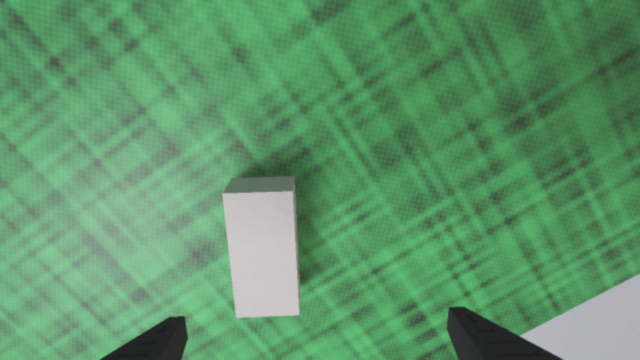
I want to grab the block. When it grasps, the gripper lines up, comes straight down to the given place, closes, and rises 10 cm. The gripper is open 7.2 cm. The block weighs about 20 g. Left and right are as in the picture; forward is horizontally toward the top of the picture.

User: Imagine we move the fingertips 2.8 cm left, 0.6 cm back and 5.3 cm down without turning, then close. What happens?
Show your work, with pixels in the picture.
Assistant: Open fingertips: (155, 252) and (334, 246)
Their height above the table: 0.5 cm
Way in: clear.
The fingers overlap it by 1.2 cm from their tips.
Width at the pads: 2.4 cm
Once gripped, the pads press on it head-on.
Weight: about 20 g
Center of mass: (265, 246), 0.3 cm horizontally from the middle of where it's gripped
The pads can hold that.
Answer: It's held firmly, and lifts cleanly.

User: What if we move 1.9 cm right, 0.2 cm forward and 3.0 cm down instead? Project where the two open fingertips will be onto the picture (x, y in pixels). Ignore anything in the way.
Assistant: (266, 264) and (474, 257)
